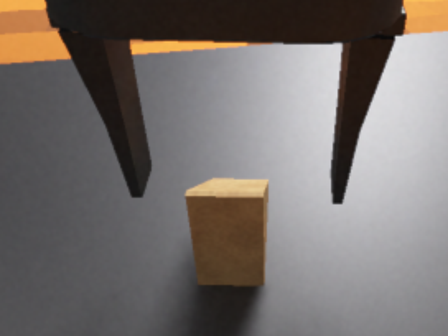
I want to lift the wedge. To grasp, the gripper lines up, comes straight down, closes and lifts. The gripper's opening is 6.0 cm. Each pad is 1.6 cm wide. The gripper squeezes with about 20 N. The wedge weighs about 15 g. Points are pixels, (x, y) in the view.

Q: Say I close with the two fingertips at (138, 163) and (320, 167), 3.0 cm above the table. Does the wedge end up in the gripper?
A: No.
